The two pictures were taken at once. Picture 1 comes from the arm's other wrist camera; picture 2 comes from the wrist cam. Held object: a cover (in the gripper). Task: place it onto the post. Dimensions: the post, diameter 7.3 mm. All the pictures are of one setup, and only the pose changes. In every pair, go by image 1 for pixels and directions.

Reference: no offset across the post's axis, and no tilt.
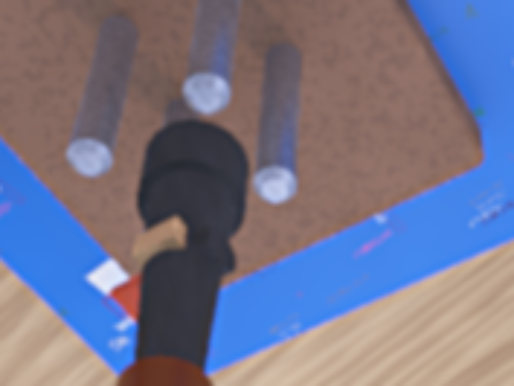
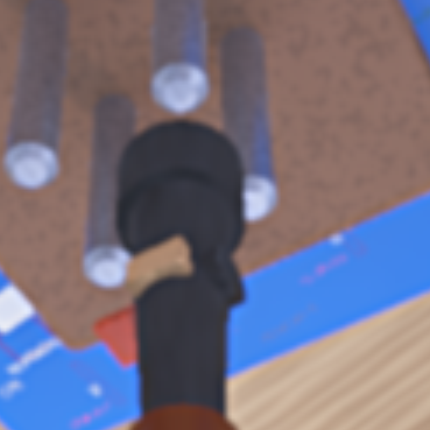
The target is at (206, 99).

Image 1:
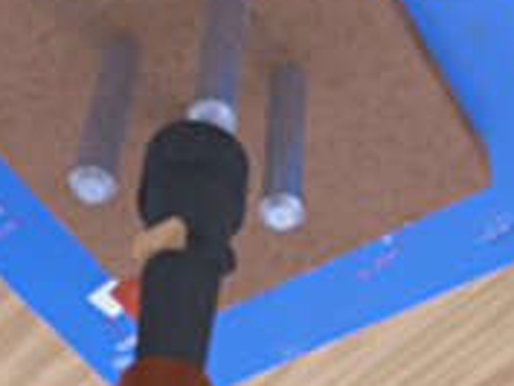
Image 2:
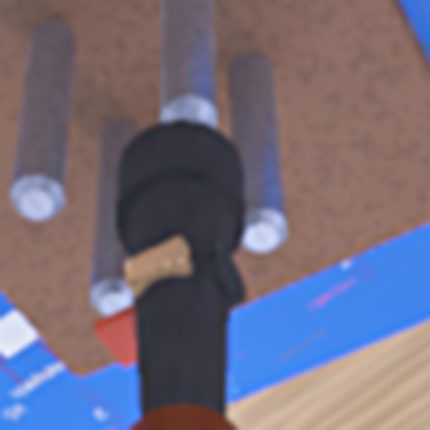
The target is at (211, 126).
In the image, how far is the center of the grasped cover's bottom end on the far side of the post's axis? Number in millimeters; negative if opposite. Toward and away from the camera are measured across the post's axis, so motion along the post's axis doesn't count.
-1
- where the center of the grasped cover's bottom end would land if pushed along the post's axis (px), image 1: (203, 121)

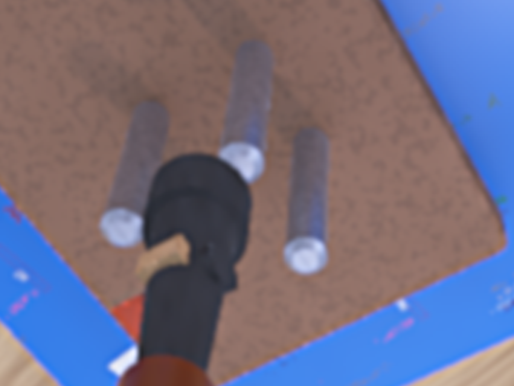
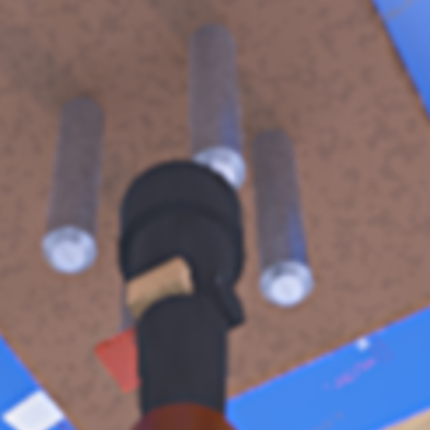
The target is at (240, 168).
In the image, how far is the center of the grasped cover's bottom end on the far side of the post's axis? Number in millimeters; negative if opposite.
-1
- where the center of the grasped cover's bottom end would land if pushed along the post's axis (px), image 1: (208, 159)

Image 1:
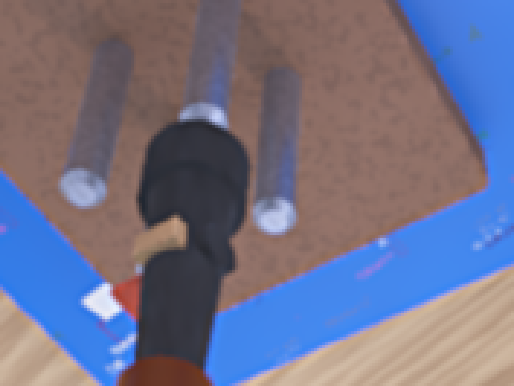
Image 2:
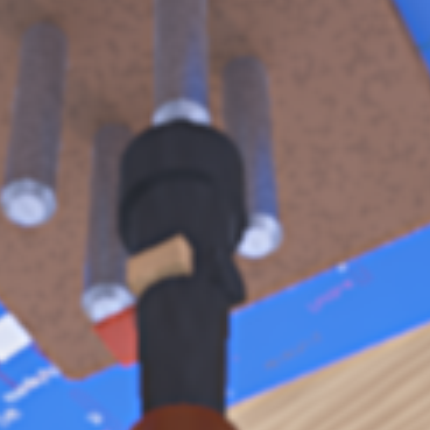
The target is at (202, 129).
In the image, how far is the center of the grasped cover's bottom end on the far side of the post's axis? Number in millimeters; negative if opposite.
0
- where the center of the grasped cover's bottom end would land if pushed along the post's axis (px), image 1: (202, 129)

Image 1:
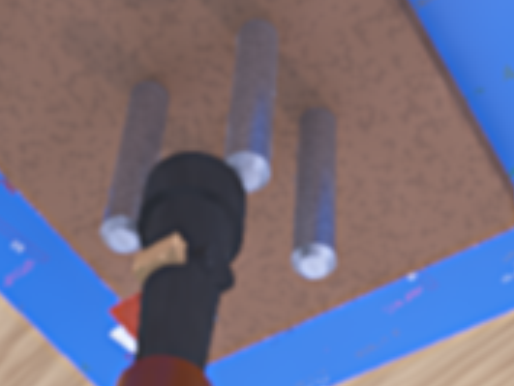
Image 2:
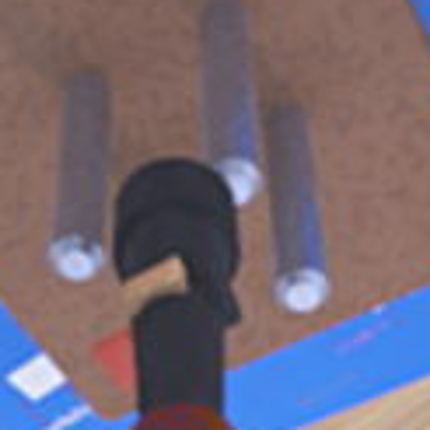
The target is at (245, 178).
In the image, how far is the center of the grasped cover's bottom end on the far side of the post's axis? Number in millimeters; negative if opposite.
+2
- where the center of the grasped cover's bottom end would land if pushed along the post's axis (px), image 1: (198, 182)
